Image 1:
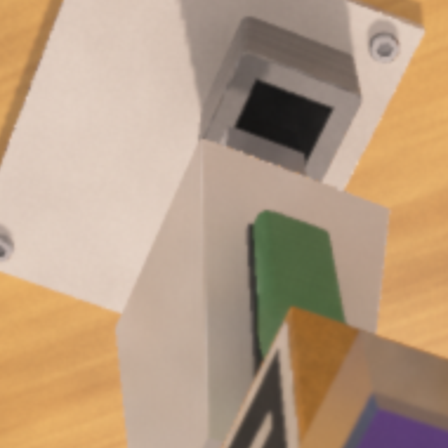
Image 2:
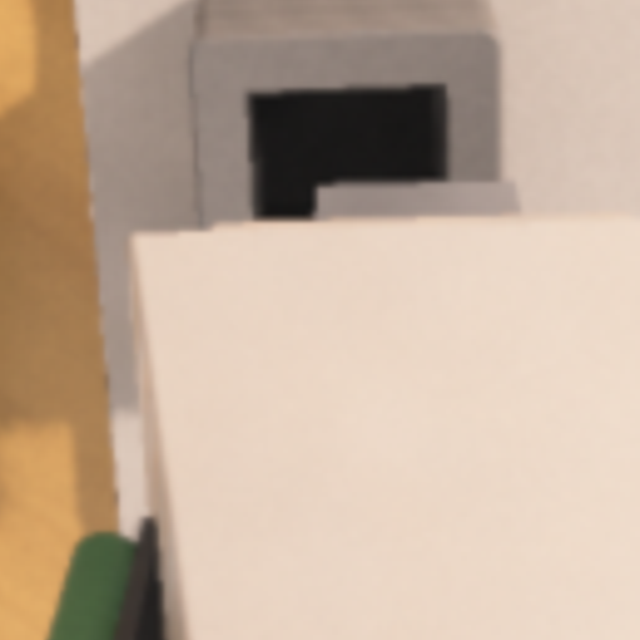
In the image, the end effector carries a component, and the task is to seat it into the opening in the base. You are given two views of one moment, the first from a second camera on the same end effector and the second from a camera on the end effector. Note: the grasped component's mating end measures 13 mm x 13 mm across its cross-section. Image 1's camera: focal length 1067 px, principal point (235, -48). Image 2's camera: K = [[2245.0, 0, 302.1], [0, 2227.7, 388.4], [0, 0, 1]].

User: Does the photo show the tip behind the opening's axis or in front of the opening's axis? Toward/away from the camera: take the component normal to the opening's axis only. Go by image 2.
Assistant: Behind
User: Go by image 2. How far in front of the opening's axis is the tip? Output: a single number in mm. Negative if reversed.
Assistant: -3.4
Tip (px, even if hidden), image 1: (250, 171)
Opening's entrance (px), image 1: (278, 127)
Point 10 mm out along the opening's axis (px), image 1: (279, 158)
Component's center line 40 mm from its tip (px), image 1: (249, 335)
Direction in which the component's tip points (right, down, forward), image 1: [0.02, -0.31, 0.95]
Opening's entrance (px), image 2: (349, 182)
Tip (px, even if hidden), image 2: (418, 270)
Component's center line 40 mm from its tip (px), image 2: (432, 565)
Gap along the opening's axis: 9.2 mm
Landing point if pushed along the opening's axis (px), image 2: (412, 222)
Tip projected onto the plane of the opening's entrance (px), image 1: (250, 142)
